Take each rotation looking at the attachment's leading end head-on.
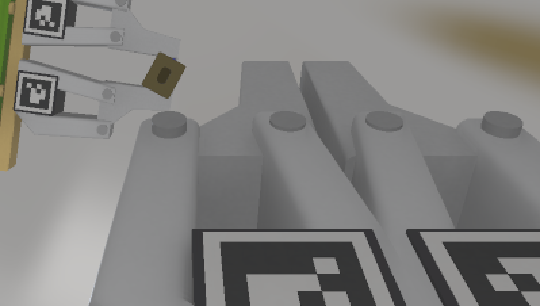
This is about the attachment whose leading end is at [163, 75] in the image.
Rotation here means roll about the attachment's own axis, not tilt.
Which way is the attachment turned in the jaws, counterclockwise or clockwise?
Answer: Clockwise
